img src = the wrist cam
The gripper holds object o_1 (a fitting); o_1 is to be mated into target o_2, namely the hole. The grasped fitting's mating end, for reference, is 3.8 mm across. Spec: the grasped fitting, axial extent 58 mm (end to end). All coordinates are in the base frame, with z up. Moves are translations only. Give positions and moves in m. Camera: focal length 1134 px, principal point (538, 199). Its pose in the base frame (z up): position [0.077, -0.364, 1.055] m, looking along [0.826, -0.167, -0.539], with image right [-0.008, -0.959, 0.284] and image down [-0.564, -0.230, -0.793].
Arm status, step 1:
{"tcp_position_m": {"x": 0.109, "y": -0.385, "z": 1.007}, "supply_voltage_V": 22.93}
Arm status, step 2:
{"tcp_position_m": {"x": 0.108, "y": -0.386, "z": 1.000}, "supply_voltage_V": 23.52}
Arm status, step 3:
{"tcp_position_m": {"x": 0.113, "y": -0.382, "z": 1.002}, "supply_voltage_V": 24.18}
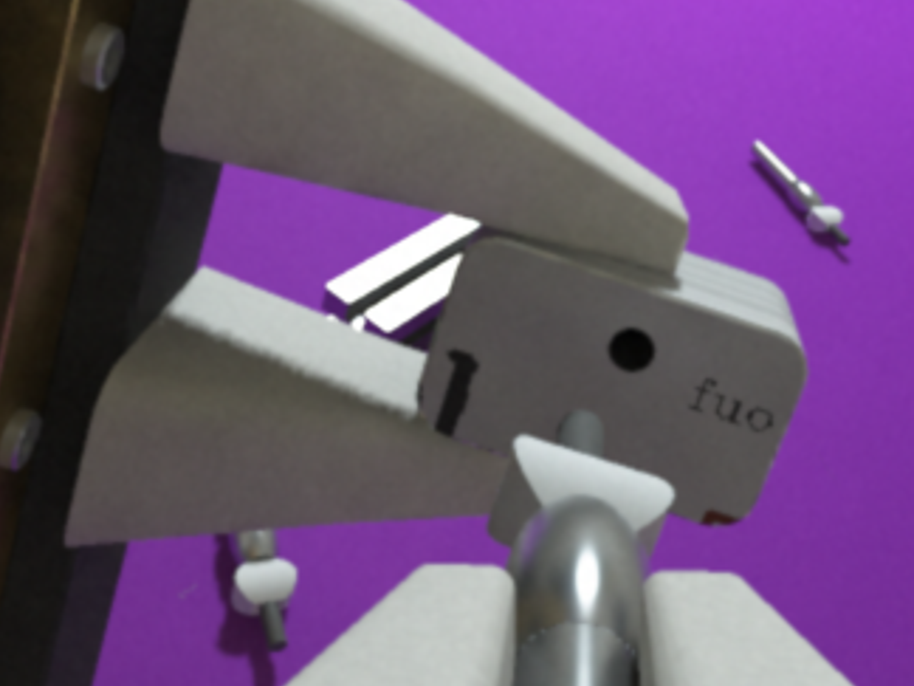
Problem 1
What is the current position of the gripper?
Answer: {"x": 0.113, "y": -0.382, "z": 1.002}

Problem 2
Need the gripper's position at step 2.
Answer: {"x": 0.108, "y": -0.386, "z": 1.000}

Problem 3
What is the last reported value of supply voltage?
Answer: 24.18 V

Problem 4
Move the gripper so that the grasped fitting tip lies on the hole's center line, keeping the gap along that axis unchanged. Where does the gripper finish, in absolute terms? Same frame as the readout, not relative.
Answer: {"x": 0.114, "y": -0.385, "z": 1.007}
